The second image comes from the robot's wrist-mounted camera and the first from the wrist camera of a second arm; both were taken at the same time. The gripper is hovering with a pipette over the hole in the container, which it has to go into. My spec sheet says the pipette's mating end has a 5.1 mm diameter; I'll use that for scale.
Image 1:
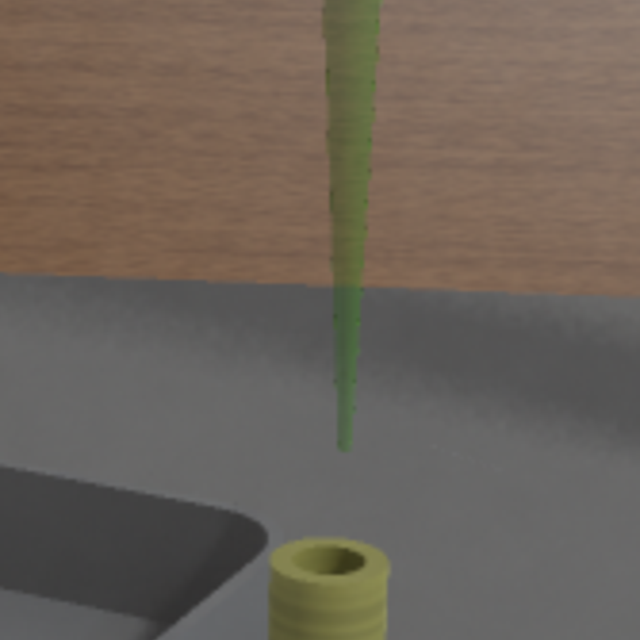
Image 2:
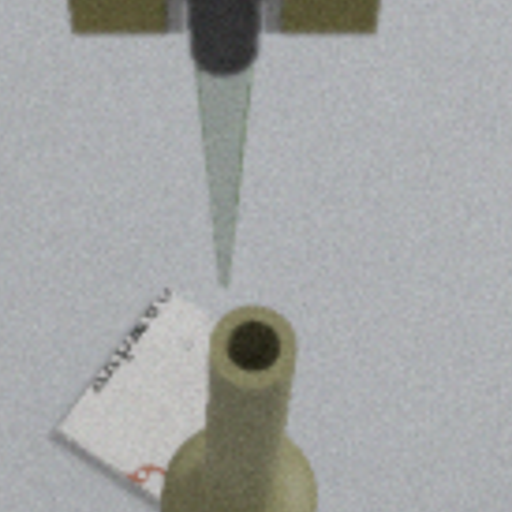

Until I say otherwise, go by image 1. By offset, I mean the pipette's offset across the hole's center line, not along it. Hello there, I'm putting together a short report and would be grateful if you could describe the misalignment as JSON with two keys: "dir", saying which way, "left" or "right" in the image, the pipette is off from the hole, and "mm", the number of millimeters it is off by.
{"dir": "right", "mm": 1}
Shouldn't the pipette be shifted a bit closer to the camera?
Yes
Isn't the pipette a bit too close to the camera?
No
